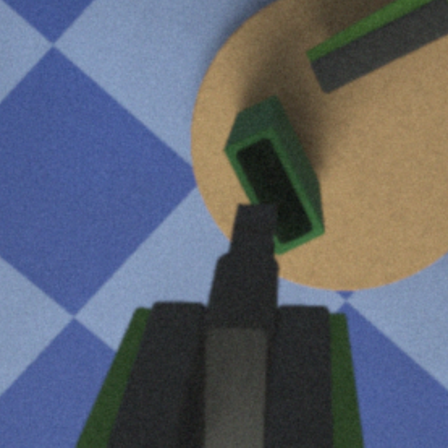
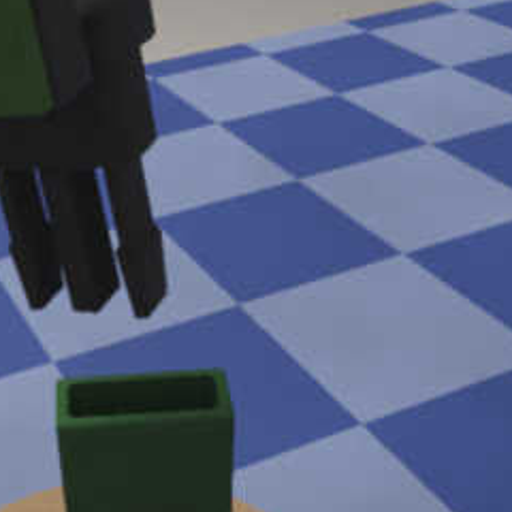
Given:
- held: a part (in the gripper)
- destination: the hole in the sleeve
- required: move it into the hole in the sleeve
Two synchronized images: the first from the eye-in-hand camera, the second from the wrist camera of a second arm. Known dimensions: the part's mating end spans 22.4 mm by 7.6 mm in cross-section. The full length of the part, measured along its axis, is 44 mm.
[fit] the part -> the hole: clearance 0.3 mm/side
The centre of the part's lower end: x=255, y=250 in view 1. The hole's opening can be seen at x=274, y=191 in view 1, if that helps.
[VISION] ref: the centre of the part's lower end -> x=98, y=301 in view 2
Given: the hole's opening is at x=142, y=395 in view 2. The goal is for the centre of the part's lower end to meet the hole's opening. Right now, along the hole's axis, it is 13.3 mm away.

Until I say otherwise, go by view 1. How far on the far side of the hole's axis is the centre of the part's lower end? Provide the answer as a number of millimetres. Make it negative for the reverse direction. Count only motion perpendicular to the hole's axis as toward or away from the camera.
8.4
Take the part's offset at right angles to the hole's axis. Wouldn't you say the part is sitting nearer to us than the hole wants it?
No
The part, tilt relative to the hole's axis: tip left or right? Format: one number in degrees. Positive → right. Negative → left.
0.3
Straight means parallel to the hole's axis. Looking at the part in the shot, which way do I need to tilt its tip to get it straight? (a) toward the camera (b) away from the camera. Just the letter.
b
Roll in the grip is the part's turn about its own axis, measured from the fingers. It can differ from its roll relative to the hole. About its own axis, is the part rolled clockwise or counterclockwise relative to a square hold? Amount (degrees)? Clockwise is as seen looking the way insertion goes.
0.0°
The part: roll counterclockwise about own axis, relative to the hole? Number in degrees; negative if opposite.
-28.3
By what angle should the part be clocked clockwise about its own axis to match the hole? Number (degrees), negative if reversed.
-28.3
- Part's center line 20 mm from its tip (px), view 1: x=247, y=307
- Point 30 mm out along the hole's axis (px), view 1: x=271, y=238
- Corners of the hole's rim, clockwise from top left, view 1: x=233, y=152, x=268, y=135, x=315, y=230, x=281, y=246
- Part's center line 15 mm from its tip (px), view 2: x=76, y=210
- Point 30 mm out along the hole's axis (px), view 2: x=134, y=223
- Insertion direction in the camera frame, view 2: [0.07, 0.83, 0.56]
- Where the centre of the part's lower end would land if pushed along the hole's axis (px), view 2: x=103, y=370
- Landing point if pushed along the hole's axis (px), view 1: x=258, y=228
